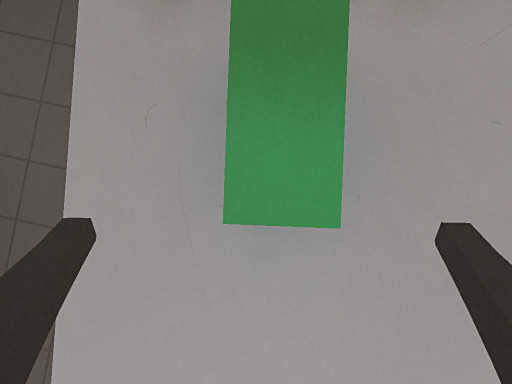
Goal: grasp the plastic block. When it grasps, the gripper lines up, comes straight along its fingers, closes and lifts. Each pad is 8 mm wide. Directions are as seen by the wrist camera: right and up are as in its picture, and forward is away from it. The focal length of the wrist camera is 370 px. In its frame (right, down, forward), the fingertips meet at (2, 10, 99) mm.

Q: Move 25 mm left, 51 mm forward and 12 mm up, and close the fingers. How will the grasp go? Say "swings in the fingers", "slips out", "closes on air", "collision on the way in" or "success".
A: collision on the way in
